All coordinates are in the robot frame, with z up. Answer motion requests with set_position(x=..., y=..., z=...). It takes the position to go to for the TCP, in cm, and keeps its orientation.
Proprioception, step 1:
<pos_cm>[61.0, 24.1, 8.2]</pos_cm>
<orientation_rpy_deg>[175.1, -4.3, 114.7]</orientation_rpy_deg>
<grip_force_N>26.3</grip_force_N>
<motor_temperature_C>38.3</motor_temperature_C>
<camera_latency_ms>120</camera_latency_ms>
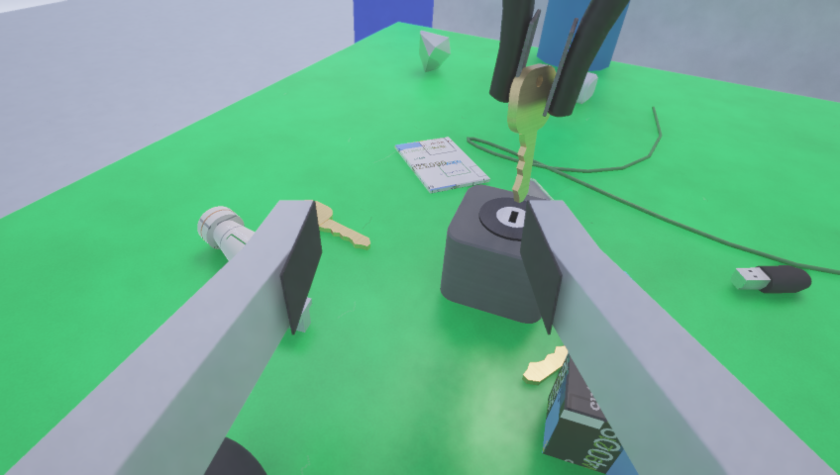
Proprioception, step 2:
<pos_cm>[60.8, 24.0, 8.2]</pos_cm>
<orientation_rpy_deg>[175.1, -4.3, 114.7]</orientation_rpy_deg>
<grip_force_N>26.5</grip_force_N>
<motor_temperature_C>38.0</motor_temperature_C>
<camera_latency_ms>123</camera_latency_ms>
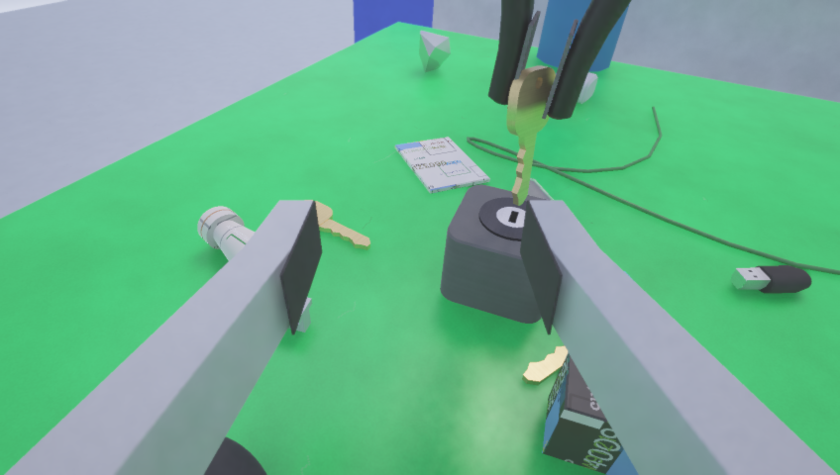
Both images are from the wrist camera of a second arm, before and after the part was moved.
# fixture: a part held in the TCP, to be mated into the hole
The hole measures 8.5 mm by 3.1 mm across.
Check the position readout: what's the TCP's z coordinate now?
8.2
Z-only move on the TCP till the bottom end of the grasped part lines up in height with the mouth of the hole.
set_position(x=60.8, y=24.0, z=7.3)
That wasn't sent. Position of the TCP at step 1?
[61.0, 24.1, 8.2]
